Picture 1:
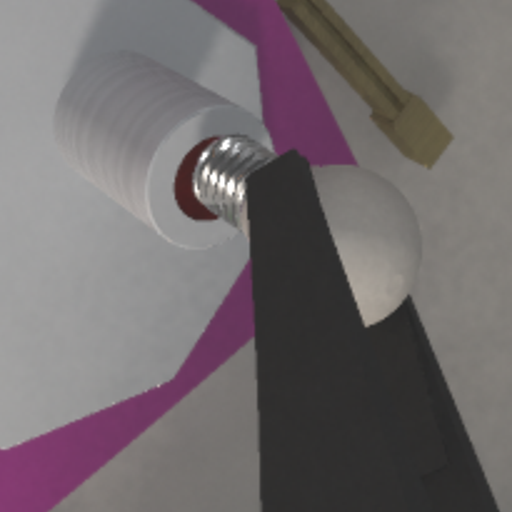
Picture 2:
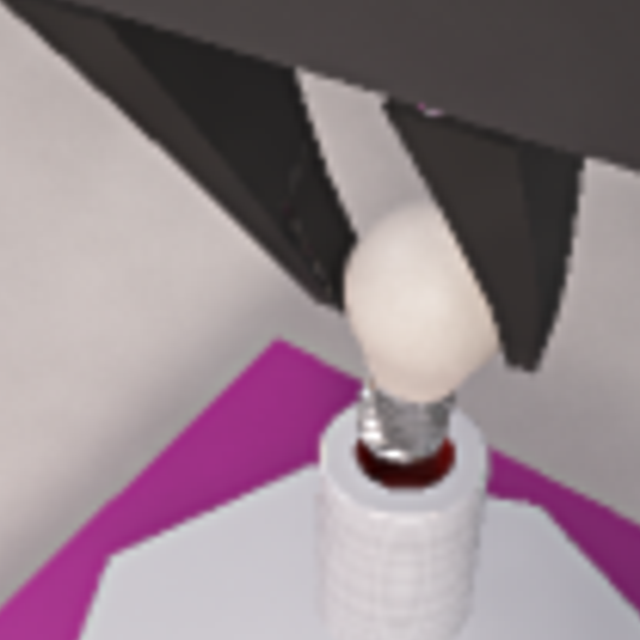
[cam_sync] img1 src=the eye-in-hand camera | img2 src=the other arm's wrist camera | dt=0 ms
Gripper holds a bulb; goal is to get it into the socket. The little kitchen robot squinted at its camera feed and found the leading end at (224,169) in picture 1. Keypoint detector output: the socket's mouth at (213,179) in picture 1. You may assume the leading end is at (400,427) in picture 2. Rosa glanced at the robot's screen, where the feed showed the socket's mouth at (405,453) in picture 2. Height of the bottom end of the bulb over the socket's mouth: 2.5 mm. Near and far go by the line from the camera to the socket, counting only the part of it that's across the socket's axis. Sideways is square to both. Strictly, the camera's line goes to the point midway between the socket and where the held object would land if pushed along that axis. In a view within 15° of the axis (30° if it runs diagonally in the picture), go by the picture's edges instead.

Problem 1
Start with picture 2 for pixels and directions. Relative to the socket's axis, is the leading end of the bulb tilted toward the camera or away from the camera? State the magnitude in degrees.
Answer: Away, 2°
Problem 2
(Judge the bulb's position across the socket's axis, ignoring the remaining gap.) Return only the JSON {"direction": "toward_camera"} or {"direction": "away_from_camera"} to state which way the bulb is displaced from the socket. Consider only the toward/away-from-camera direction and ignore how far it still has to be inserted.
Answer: {"direction": "away_from_camera"}
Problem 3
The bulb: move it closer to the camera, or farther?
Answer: Closer
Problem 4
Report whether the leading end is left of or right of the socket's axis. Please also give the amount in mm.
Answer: Left, 0.9 mm
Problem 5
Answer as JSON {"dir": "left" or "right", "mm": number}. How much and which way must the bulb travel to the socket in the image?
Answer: {"dir": "right", "mm": 0.9}
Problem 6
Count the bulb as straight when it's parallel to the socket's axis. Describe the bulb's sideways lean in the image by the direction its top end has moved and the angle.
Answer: Right, 6°
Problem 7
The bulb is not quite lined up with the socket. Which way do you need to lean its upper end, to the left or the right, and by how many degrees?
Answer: To the left, 6°
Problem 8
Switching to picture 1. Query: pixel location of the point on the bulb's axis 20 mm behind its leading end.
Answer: (313,229)
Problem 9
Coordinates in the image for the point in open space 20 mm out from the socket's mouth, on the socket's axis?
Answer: (291,230)
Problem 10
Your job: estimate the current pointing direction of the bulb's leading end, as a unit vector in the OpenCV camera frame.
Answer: [-0.45, -0.42, 0.79]
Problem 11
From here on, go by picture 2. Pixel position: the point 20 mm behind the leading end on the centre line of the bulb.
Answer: (426,321)
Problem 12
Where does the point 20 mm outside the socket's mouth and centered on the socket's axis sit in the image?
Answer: (414,343)
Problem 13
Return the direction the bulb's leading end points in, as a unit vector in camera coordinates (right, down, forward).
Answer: [-0.15, 0.52, 0.84]
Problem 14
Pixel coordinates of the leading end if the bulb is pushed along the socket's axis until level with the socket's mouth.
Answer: (399,441)
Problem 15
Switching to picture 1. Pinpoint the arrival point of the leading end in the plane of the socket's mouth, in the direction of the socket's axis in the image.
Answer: (215,163)
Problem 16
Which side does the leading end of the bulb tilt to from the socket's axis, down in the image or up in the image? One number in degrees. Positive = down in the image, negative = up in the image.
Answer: -1
